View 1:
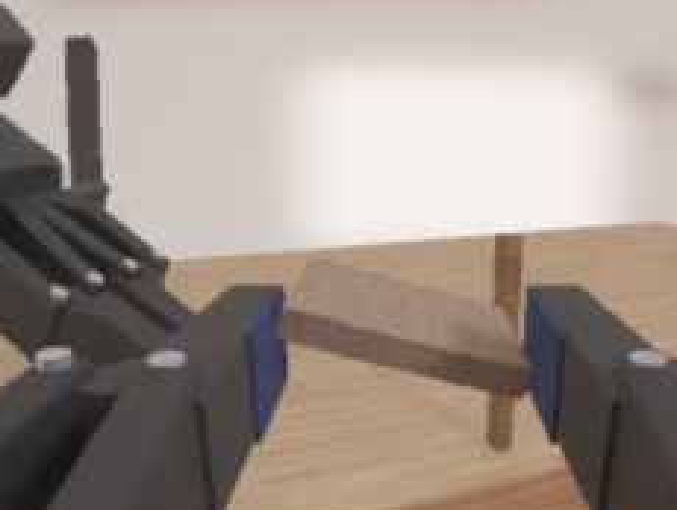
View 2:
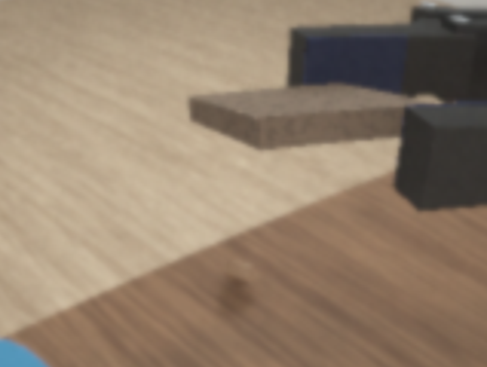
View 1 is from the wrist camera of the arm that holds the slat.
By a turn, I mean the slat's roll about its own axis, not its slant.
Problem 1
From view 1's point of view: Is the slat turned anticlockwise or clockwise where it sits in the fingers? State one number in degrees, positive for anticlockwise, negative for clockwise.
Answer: -15
